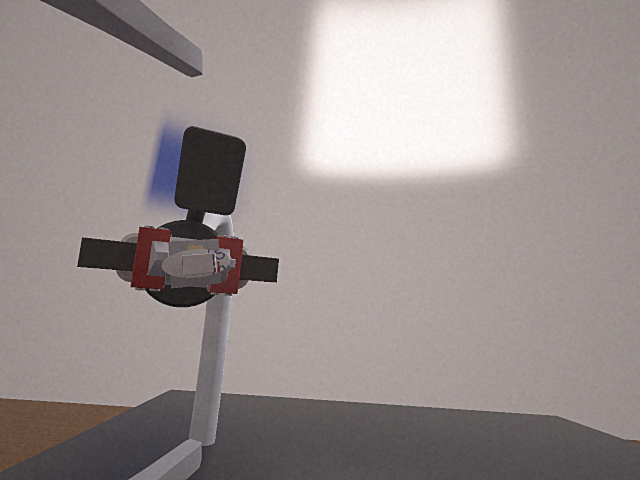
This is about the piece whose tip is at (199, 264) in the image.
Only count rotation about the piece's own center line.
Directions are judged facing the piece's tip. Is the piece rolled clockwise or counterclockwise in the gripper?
counterclockwise
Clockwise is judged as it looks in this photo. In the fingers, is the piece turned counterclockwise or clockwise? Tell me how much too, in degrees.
counterclockwise, 10.8°
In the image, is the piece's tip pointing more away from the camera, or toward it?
toward
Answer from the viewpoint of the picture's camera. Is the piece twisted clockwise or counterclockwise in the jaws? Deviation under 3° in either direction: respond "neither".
counterclockwise
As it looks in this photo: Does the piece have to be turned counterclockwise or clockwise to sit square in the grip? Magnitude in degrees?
clockwise, 10.8°
